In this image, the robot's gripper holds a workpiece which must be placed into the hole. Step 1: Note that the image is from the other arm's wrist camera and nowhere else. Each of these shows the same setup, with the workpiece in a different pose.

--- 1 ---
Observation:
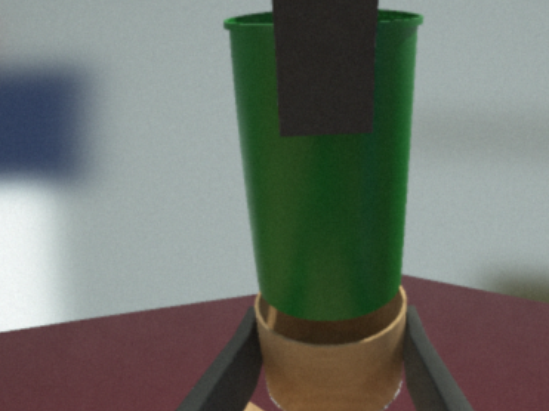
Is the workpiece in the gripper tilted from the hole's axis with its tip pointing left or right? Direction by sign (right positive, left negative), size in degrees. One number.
0.0
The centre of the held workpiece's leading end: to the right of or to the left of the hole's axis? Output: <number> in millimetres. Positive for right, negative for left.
0.0
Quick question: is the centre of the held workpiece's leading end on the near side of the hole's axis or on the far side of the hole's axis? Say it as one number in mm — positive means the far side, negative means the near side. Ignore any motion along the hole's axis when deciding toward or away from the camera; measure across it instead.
0.0
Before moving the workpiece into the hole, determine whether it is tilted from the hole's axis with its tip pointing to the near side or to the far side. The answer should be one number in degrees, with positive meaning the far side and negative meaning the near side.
0.0
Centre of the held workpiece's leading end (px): [329, 277]
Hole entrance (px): [330, 298]
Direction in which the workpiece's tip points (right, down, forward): [-0.02, 0.83, 0.55]

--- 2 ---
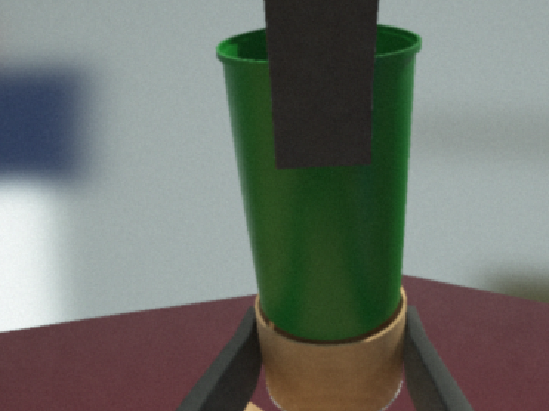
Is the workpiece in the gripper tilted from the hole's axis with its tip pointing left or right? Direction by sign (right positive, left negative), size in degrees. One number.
0.8
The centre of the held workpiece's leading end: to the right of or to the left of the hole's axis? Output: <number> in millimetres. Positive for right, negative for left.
-0.1
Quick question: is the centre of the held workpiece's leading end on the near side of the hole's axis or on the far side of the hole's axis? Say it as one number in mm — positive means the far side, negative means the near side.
0.1
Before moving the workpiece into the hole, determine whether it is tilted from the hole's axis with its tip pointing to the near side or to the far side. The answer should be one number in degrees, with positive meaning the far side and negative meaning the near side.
4.4
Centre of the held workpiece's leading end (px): [329, 291]
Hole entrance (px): [330, 298]
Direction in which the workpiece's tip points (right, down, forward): [-0.01, 0.79, 0.62]

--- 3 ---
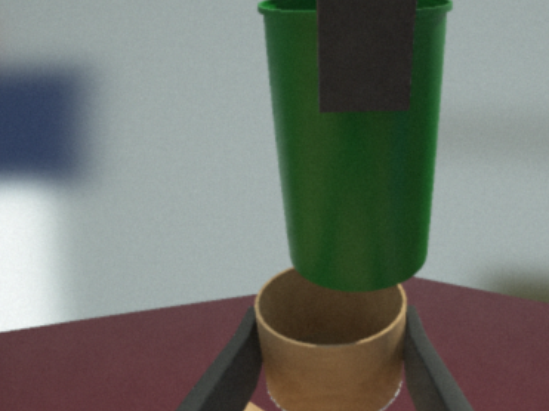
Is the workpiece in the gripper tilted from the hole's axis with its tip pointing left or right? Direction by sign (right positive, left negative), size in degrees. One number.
0.9
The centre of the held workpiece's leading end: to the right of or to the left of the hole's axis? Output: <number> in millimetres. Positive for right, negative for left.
10.6
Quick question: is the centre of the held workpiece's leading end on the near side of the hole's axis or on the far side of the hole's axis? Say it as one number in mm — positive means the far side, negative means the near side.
11.6
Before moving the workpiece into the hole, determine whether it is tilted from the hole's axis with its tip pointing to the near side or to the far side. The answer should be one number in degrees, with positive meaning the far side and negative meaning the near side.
4.1
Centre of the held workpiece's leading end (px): [358, 249]
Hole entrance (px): [330, 298]
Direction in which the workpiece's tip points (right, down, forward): [0.00, 0.79, 0.61]

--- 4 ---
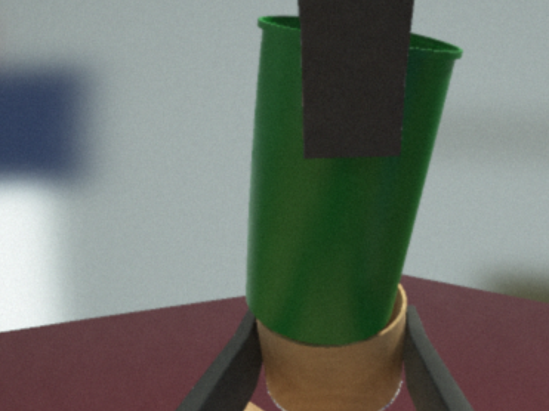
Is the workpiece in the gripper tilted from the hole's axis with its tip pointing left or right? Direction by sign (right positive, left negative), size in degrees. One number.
-9.1
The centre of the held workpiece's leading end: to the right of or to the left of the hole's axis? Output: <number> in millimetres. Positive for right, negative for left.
-3.9
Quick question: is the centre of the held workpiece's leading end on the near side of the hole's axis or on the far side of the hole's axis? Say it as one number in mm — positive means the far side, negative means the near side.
-8.0
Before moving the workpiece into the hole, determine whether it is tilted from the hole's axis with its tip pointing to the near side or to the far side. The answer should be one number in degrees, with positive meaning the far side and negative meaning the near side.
-0.5
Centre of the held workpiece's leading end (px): [319, 297]
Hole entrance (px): [330, 298]
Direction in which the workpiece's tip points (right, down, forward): [-0.17, 0.83, 0.52]

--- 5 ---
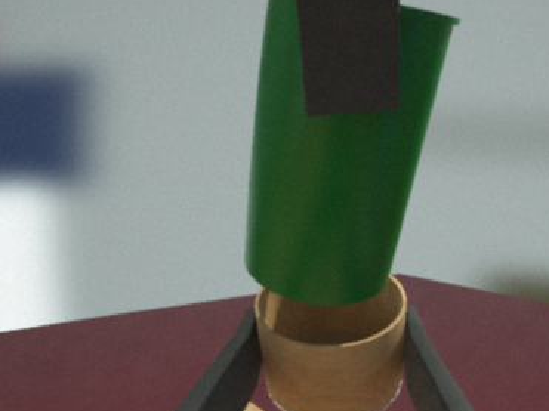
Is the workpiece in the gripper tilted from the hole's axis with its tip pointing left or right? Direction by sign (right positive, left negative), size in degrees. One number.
-10.1
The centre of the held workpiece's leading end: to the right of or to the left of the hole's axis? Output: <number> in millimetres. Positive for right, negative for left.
-4.2
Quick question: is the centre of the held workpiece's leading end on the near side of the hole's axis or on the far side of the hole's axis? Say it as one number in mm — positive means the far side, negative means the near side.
-0.1
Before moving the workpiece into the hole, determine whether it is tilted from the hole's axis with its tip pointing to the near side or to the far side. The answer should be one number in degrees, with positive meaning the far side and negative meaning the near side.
-1.3
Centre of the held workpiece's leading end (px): [317, 263]
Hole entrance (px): [330, 298]
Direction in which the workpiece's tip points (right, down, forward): [-0.19, 0.84, 0.51]

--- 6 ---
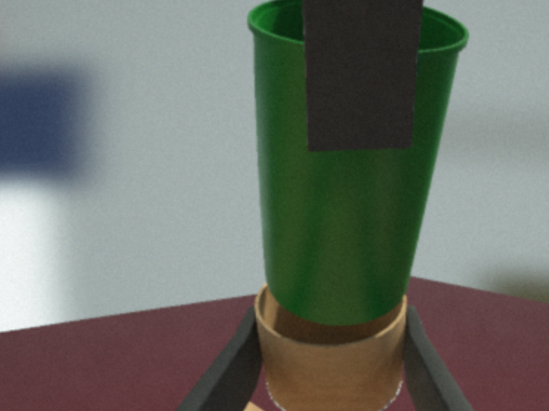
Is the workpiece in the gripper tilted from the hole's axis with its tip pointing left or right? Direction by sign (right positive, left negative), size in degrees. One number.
-4.2
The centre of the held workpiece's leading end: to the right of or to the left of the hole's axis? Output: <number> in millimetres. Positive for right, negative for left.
2.8
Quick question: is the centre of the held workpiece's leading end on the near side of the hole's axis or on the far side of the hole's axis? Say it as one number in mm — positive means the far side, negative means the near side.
0.2
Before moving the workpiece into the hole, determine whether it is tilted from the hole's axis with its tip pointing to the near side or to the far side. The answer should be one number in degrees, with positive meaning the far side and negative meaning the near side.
10.6
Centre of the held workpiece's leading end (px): [337, 271]
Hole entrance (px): [330, 298]
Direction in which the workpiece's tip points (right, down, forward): [-0.10, 0.72, 0.69]

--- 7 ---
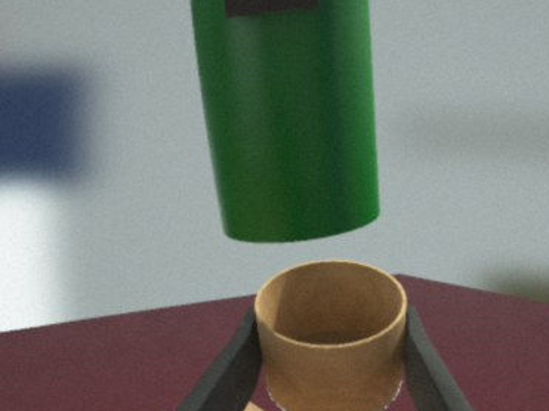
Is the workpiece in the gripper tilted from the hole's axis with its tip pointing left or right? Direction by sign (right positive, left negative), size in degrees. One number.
3.5
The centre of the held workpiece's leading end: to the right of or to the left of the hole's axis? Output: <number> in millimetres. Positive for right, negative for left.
-8.6
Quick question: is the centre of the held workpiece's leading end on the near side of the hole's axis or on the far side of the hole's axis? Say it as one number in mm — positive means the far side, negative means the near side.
-4.8
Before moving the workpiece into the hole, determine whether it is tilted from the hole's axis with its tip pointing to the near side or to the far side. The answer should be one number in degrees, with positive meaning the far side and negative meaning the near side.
-11.8
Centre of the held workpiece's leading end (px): [301, 218]
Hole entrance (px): [330, 298]
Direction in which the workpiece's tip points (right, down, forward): [0.07, 0.92, 0.38]
